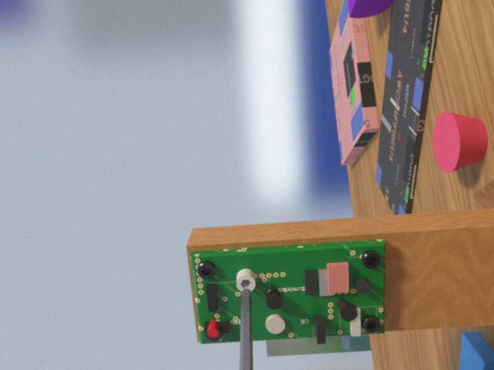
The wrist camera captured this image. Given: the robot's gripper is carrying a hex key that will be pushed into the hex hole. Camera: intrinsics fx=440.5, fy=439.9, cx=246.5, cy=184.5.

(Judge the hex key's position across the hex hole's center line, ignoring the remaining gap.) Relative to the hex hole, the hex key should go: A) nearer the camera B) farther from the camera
A

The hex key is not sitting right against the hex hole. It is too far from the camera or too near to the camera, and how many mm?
Too far from the camera, by 0.7 mm.

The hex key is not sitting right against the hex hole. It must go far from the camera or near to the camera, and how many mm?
Near to the camera, by 0.7 mm.
